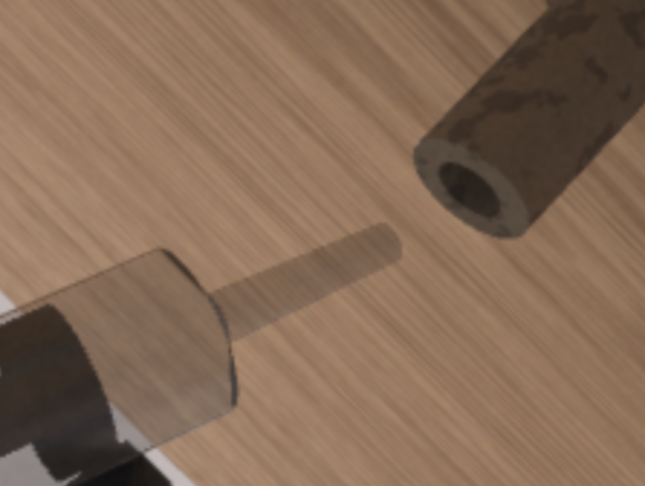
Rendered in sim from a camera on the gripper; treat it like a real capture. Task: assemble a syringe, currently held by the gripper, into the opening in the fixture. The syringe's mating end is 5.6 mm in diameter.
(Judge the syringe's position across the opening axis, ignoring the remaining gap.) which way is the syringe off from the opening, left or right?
left

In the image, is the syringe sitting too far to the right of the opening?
No

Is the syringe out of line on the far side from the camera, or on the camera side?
On the far side from the camera, 19 mm.

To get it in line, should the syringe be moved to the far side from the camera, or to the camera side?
To the camera side, 19 mm.

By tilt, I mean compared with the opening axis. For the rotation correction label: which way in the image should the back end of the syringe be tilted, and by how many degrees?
Right, 20°

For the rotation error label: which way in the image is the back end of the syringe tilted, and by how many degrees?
Left, 20°

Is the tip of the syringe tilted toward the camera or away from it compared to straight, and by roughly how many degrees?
Away from the camera, 9°
